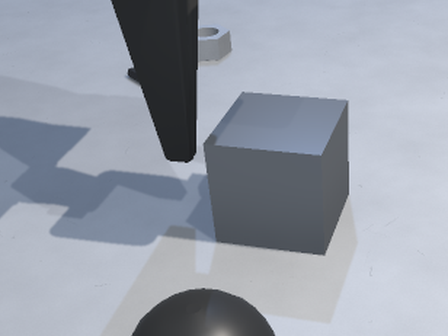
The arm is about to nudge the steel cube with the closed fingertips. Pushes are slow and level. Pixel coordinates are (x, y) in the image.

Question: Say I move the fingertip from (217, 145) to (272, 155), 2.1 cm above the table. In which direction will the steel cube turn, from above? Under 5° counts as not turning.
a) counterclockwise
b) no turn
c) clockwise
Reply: c
